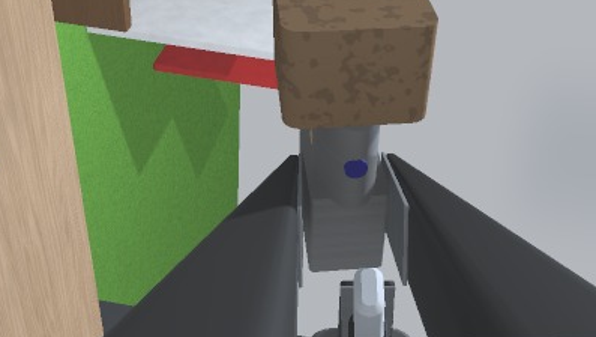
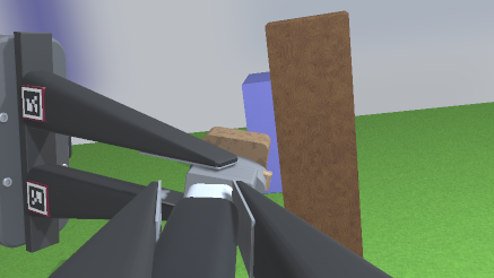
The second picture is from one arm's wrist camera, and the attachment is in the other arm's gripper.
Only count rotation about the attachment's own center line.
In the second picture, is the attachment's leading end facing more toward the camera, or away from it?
Toward
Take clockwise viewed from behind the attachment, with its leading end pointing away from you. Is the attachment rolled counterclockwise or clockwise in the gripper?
Counterclockwise
